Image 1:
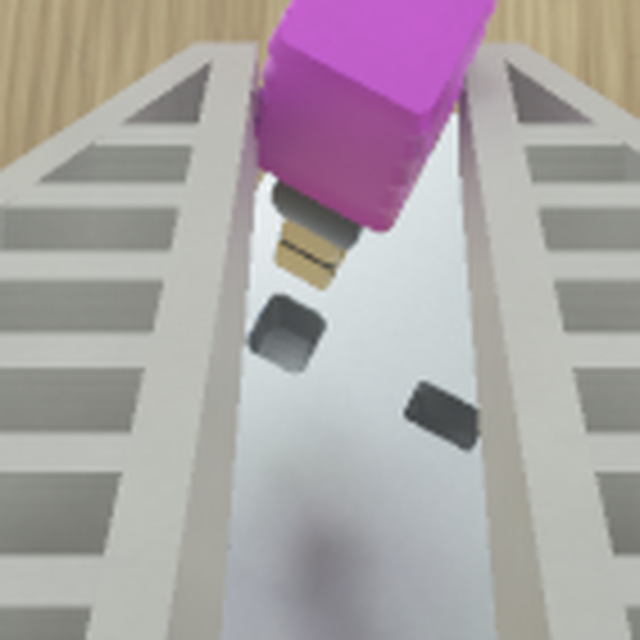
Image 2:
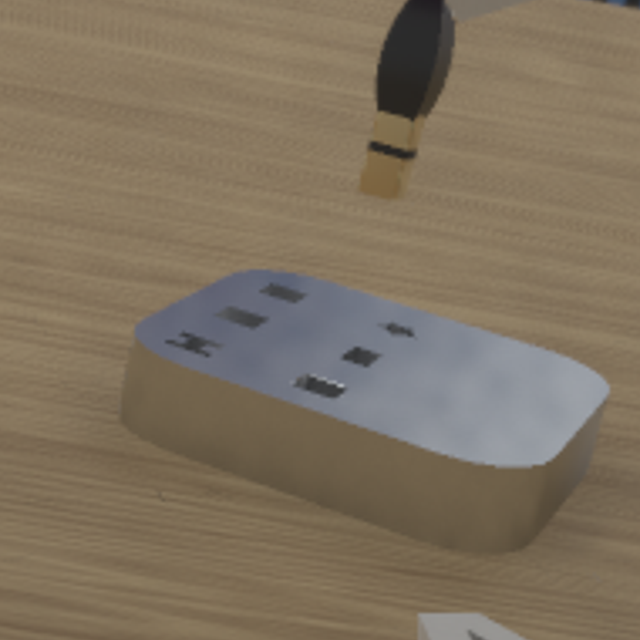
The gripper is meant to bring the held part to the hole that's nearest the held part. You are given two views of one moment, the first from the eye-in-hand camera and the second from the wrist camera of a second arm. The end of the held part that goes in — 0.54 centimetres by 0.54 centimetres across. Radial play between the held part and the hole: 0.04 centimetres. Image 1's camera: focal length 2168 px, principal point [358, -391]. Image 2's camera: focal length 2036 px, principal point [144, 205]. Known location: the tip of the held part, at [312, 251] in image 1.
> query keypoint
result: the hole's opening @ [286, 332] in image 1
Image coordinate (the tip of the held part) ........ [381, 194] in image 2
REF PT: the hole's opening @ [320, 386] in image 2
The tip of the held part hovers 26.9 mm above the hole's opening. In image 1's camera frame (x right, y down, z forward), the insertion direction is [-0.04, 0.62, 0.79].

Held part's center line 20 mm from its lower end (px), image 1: [339, 165]
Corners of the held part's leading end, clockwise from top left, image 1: [299, 209], [354, 240], [325, 294], [269, 263]
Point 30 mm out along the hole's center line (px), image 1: [290, 207]
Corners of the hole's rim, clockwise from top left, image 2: [290, 384], [307, 373], [349, 387], [333, 399]
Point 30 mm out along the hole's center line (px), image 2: [368, 172]
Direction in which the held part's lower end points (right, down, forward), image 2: [-0.23, 0.96, 0.18]
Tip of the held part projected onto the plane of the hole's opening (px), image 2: [337, 384]
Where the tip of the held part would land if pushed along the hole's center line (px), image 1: [306, 360]
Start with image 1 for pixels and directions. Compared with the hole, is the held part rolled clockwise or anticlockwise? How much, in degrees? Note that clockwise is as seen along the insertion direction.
0°
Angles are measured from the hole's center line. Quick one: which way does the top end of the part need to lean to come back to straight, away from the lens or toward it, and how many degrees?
Away from the lens, 3°
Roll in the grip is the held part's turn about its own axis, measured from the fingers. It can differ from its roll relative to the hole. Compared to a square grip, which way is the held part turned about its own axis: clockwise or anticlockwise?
Clockwise
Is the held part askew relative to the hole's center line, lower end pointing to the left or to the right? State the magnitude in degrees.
5° left
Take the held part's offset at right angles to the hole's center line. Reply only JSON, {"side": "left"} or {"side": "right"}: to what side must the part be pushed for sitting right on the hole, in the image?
{"side": "left"}
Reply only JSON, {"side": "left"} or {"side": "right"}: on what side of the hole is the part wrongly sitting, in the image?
{"side": "right"}
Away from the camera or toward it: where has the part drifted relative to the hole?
Toward it
